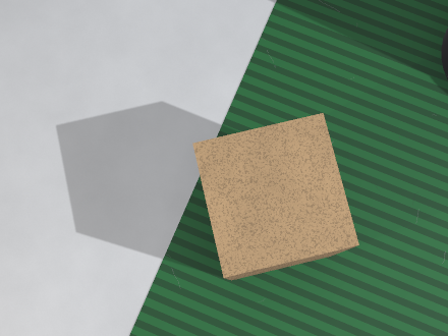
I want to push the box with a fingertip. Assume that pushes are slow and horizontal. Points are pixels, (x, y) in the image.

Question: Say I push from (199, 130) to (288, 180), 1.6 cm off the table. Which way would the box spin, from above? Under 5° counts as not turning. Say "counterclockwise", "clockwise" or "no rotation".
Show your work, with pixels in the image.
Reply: In the image, it goes mostly right.
The center of mass is at (271, 207). Projected to the push's height, it's at (269, 214).
The push's line passes above the center of mass.
Pushing right, above the center of mass, turns it clockwise.
Answer: clockwise
